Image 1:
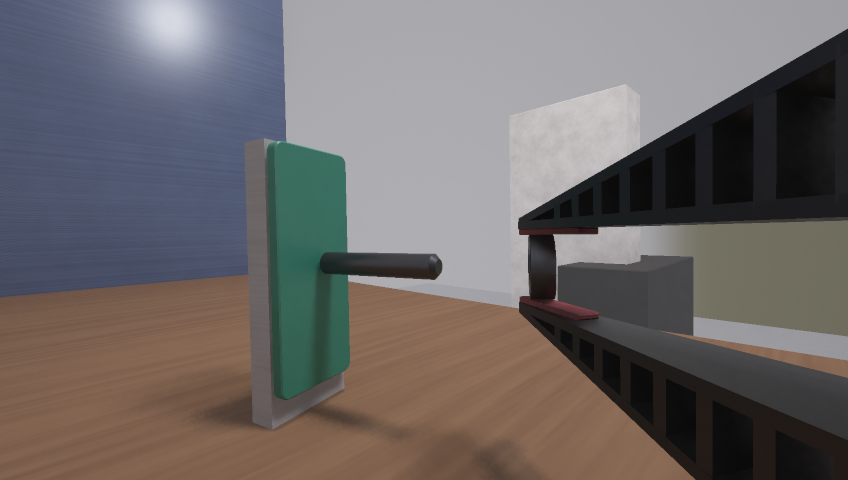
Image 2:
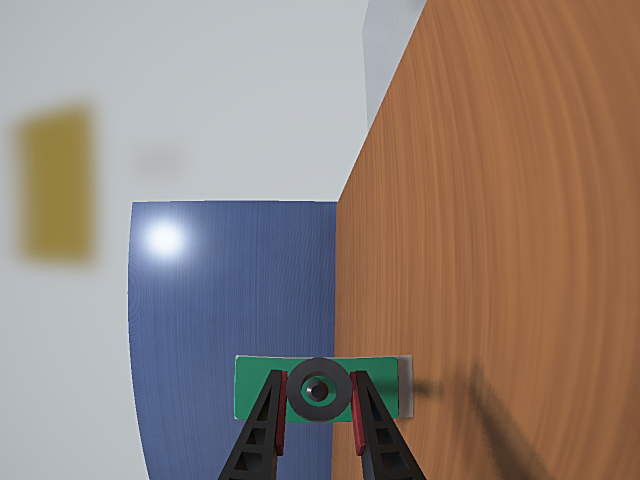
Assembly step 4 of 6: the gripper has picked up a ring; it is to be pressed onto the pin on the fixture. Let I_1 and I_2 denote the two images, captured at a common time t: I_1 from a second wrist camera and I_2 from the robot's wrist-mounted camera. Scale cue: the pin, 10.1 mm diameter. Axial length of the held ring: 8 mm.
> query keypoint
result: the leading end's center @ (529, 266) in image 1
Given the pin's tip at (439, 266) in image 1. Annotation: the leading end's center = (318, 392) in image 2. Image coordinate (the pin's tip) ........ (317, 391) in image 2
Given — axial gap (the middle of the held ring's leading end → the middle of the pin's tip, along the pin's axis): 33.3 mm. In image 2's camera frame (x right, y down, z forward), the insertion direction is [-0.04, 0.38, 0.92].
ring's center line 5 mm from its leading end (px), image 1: (544, 266)
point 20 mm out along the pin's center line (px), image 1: (489, 268)
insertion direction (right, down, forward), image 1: [-0.88, 0.00, 0.48]
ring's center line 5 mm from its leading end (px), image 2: (319, 390)
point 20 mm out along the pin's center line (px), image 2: (319, 395)
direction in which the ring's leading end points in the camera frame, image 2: [-0.03, 0.60, 0.80]
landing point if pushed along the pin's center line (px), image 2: (315, 386)
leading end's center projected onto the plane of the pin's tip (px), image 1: (441, 263)

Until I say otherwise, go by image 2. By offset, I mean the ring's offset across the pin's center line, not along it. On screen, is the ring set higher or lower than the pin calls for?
higher

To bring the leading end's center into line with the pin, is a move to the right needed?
yes

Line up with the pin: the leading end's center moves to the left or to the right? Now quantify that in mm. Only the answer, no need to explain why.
right, 0.9 mm

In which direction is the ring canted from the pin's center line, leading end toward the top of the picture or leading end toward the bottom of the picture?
down

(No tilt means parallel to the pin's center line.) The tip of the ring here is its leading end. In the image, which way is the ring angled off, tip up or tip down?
Tip down

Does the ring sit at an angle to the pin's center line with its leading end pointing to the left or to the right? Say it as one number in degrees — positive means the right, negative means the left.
0.4
